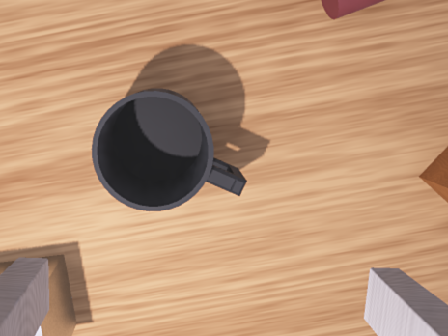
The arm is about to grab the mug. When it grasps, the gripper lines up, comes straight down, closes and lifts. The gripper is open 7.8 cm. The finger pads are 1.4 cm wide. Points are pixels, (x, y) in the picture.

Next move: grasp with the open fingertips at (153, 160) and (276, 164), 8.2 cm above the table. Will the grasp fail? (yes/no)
yes
